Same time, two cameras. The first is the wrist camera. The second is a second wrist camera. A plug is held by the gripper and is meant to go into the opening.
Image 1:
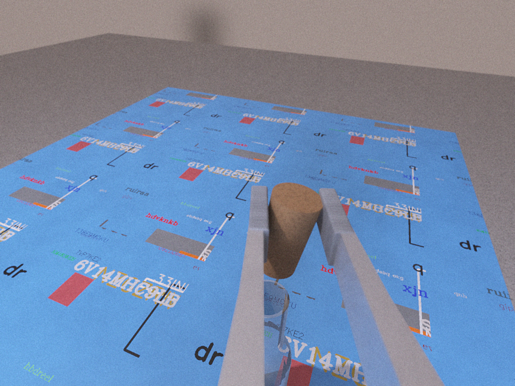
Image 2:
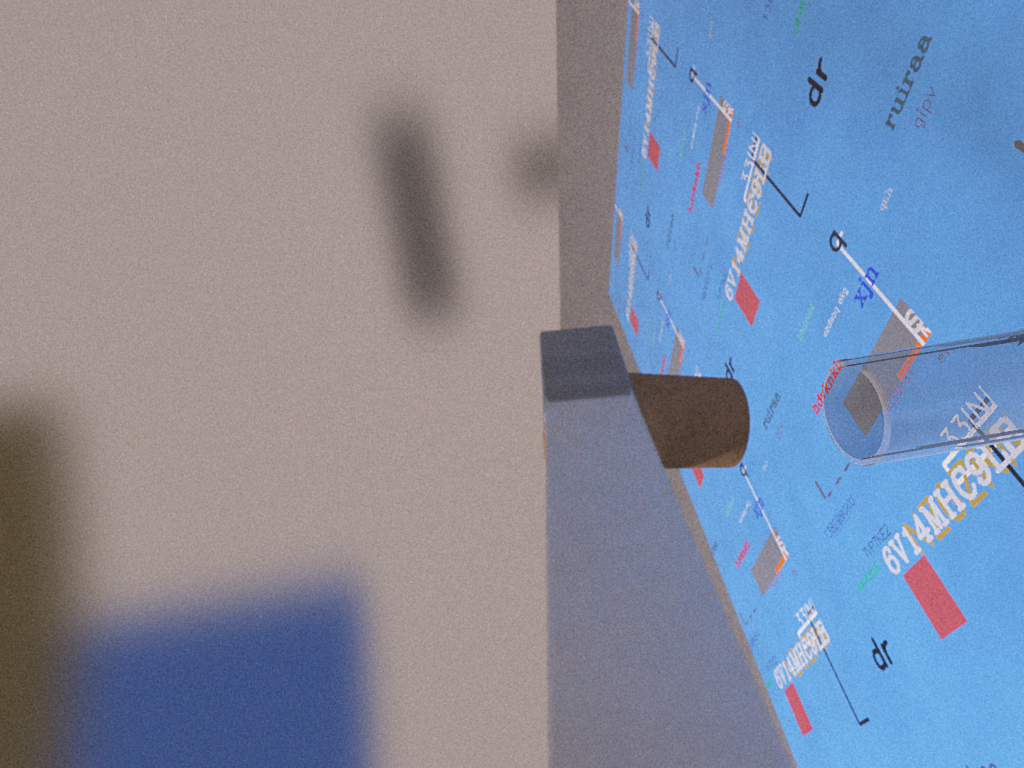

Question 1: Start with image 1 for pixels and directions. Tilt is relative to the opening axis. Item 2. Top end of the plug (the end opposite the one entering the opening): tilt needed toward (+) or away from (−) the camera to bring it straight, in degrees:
5°

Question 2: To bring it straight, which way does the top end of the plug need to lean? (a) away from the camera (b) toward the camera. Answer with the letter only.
b

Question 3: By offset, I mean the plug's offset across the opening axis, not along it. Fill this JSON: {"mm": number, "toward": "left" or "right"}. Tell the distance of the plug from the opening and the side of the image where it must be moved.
{"mm": 2.8, "toward": "left"}

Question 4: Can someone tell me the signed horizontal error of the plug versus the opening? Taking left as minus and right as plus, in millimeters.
+2.8 mm

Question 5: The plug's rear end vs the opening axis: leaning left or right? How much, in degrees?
9° right
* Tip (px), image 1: (275, 263)
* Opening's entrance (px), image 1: (267, 297)
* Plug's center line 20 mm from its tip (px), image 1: (285, 233)
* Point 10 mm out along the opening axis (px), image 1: (268, 286)
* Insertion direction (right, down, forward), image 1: [-0.02, 0.79, 0.61]
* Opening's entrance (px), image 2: (851, 412)
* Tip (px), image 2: (729, 422)
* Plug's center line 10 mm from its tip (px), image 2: (685, 421)
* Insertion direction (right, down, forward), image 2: [0.99, -0.16, 0.04]
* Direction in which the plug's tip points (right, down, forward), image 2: [1.00, 0.02, 0.06]
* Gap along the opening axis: 0.0291 m
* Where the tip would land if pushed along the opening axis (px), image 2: (853, 402)
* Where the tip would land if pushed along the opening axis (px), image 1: (272, 297)

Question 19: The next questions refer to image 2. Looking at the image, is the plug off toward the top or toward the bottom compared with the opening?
It's off toward the top of the image.

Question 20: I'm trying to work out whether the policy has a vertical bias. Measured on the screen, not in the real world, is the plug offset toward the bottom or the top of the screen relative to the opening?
Top
